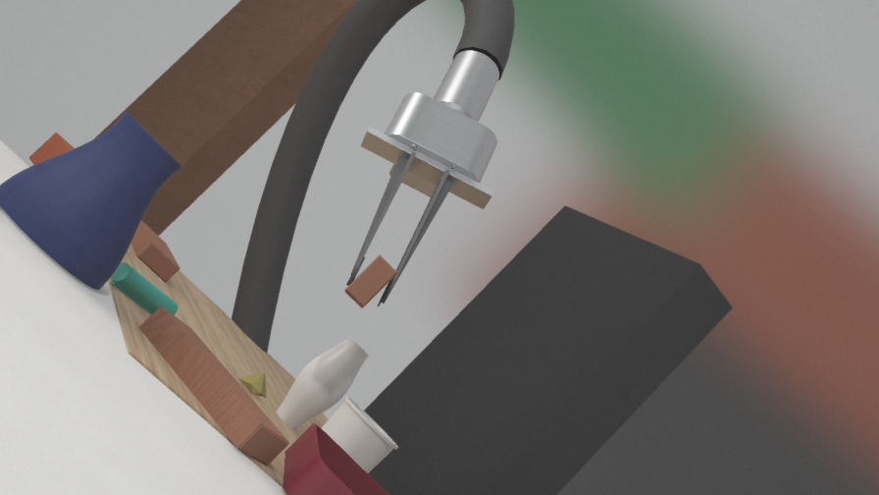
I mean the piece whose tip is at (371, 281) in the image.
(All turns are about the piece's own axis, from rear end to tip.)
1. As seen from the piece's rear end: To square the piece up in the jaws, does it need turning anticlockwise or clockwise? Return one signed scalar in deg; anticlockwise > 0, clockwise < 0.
-18
